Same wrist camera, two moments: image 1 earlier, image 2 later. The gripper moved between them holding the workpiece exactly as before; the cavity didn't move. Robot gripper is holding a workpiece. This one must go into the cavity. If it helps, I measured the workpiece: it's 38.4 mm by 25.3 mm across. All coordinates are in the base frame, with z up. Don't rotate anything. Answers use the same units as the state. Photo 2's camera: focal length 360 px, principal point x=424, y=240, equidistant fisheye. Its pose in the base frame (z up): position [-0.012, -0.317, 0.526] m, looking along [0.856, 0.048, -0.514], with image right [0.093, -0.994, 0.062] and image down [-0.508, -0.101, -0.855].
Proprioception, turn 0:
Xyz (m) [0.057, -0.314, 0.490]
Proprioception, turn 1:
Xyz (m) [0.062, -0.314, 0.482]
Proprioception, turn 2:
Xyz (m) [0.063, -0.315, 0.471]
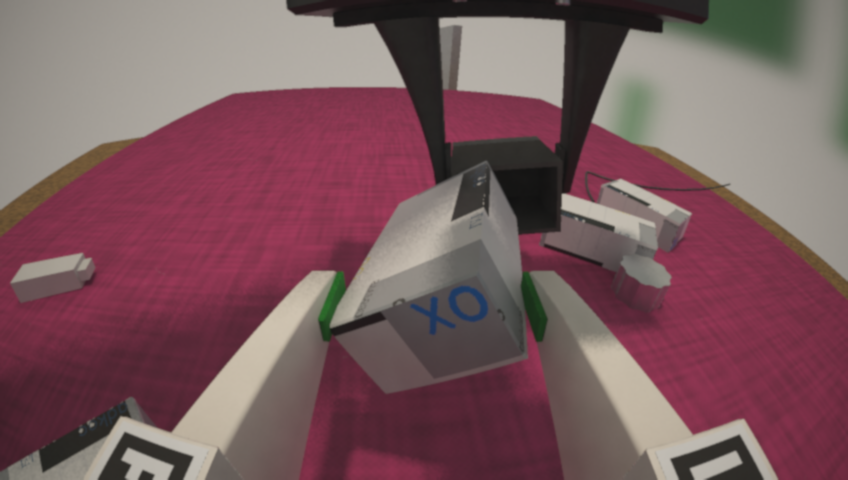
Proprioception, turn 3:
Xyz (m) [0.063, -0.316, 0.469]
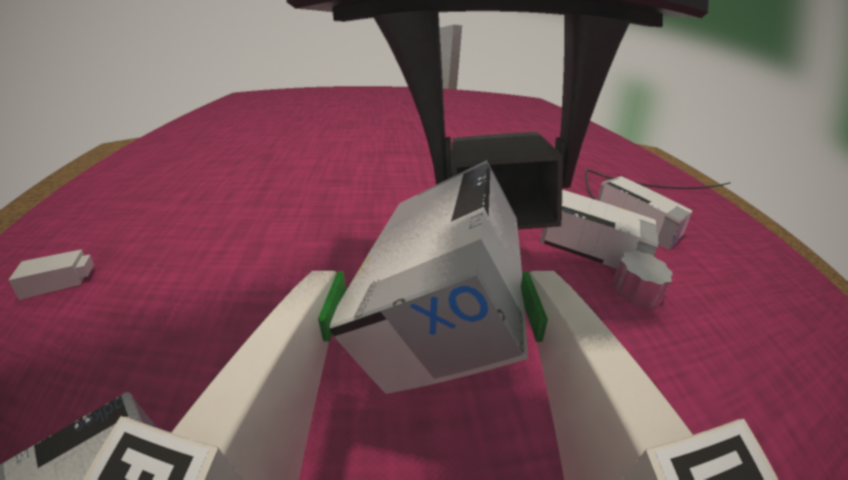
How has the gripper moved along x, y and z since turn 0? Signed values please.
[0.006, -0.002, -0.021]
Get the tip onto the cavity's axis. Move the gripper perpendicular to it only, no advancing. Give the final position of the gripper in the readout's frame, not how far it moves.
[0.063, -0.336, 0.476]
